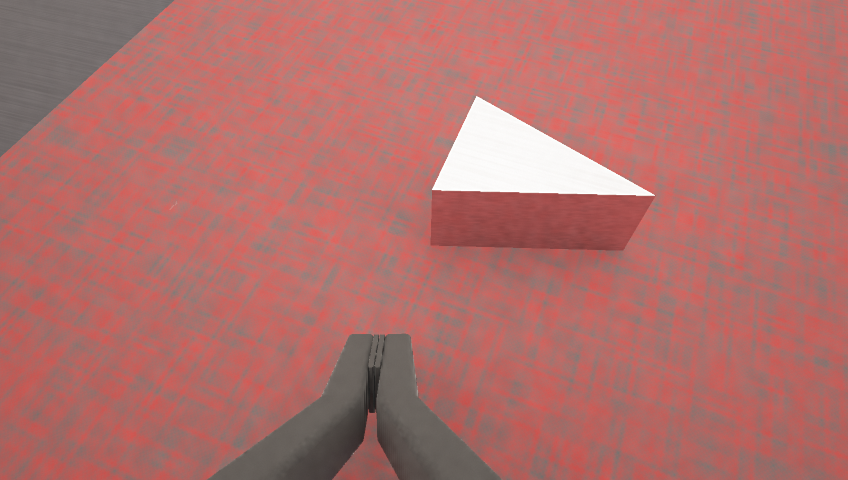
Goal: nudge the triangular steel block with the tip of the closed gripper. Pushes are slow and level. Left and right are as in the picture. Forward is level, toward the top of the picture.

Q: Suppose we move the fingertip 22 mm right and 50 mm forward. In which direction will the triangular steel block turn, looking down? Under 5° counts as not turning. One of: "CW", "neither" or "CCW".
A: CW

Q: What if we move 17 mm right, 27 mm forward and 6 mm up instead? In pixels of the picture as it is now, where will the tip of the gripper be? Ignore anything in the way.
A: (446, 250)
